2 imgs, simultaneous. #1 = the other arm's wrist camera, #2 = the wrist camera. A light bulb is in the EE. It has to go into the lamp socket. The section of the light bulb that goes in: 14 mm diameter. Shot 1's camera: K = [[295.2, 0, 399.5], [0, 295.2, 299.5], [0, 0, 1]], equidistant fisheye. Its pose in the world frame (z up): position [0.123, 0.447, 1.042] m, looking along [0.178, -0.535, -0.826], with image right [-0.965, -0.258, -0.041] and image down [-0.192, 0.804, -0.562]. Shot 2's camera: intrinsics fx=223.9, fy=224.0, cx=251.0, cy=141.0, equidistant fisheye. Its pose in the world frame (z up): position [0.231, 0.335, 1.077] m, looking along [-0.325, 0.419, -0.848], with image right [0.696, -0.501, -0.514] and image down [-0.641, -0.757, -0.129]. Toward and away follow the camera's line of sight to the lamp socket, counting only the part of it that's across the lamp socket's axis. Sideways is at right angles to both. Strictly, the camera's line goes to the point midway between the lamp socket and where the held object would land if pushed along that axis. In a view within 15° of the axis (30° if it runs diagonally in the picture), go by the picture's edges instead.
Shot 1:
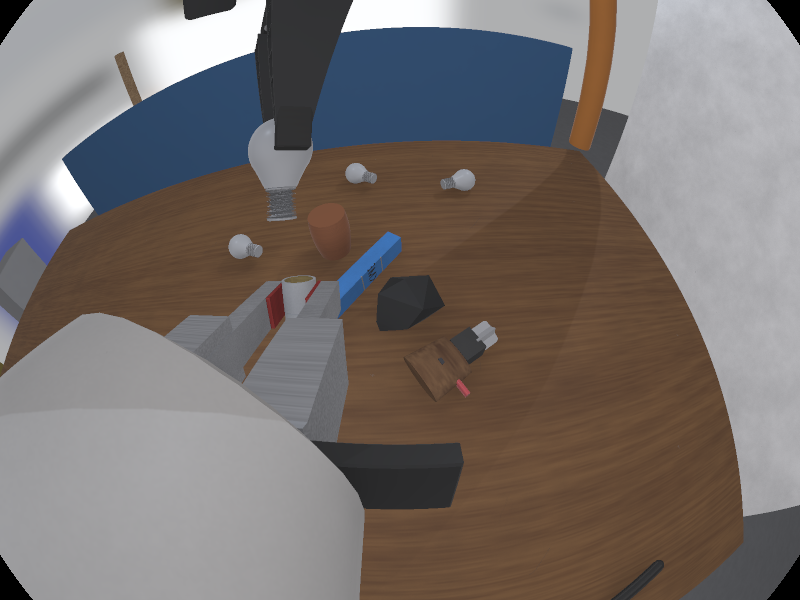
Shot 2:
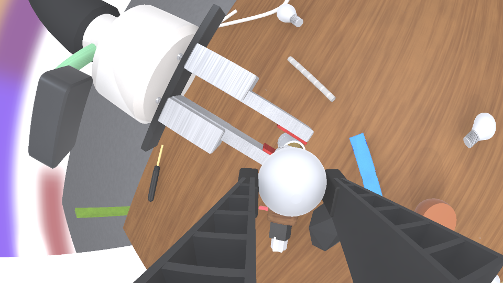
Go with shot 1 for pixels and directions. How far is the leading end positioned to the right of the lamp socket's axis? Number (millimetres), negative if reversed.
-6.2
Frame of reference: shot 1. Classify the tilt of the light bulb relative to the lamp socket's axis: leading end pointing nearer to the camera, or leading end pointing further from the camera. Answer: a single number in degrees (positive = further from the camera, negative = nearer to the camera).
2.7
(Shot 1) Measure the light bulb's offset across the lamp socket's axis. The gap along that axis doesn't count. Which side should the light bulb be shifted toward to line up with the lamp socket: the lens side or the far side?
the far side
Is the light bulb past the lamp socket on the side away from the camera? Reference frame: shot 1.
No
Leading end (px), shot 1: (281, 219)
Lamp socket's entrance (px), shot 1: (298, 279)
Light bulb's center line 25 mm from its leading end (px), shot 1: (280, 162)
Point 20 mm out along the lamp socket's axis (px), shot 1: (296, 238)
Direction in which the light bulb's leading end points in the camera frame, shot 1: [-0.01, 0.94, 0.34]
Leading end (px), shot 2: (285, 157)
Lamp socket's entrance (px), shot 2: (293, 152)
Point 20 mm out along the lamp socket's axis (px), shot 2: (298, 164)
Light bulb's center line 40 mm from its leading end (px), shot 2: (294, 192)
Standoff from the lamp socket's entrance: 29.7 mm
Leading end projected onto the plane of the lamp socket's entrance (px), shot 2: (279, 141)
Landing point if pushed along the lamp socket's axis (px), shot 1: (286, 285)
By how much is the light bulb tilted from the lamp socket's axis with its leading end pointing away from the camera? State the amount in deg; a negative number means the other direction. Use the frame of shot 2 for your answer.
2.3
